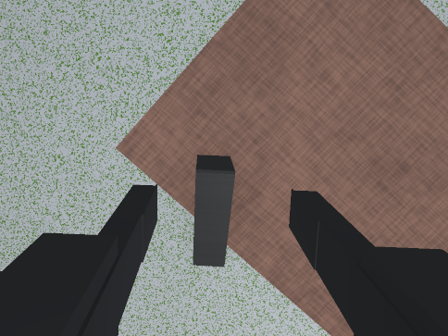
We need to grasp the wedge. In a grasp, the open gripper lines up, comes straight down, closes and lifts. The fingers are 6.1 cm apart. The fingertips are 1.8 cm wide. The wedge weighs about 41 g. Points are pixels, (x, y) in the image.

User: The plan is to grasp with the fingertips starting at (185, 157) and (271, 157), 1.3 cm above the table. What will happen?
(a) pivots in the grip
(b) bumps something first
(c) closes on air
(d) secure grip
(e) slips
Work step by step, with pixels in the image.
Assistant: Way in: clear.
The fingers overlap it by 2.5 cm from their tips.
Width at the pads: 2.5 cm
Once gripped, the pads press on it about 5° from head-on.
Weight: about 41 g
Center of mass: (212, 202), 3.0 cm horizontally from the middle of where it's gripped
The pads can hold that.
Answer: d
